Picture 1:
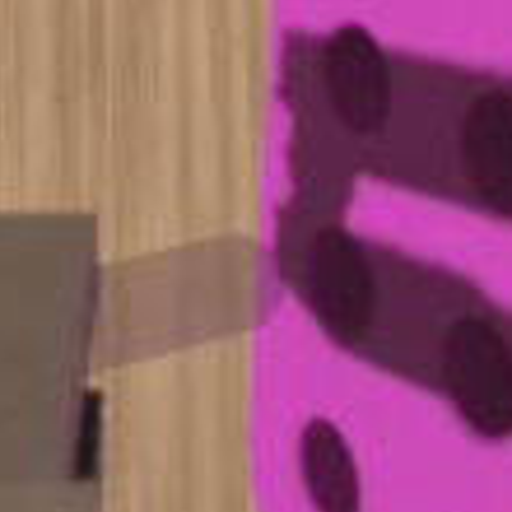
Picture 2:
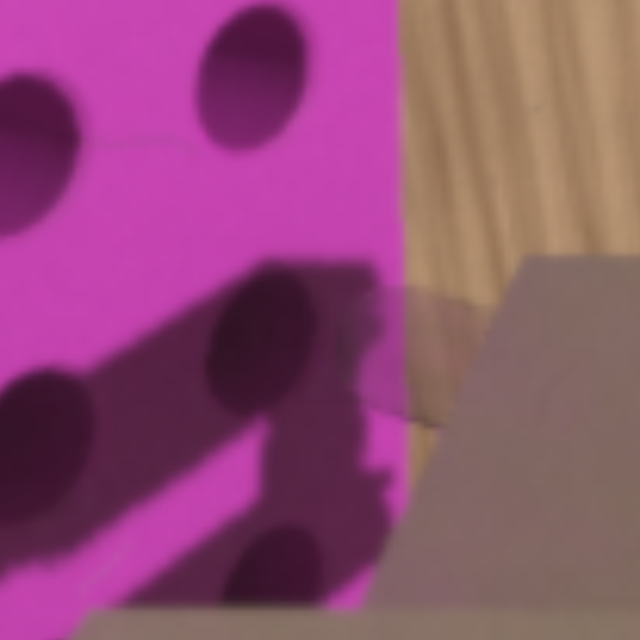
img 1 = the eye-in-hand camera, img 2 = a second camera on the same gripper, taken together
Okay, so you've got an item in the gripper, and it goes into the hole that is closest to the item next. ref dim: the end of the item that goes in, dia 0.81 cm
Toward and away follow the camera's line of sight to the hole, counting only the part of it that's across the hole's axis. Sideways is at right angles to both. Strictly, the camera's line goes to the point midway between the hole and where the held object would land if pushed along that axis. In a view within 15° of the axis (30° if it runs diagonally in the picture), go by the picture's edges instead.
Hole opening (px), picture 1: (337, 282)
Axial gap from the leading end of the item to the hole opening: 4 mm
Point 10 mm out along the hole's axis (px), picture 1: (236, 305)
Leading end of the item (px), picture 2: (354, 335)
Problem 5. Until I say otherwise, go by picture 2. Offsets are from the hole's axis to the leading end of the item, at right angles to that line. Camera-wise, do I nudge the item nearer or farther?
nearer
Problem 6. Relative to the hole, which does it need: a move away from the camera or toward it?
toward
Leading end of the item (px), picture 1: (275, 272)
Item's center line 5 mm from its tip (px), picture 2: (410, 352)
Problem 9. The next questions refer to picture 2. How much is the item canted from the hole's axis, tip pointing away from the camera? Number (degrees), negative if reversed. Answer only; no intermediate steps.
2
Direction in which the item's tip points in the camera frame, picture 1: [0.89, -0.14, 0.44]
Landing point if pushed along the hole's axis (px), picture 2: (315, 321)
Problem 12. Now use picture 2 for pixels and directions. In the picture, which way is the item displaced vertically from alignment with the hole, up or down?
Up
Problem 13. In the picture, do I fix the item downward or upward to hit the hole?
Fix it downward in the picture.
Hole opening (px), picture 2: (268, 346)
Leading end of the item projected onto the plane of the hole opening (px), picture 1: (309, 265)
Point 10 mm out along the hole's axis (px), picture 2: (380, 388)
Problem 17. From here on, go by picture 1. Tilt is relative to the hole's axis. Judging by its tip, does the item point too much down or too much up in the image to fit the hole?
up
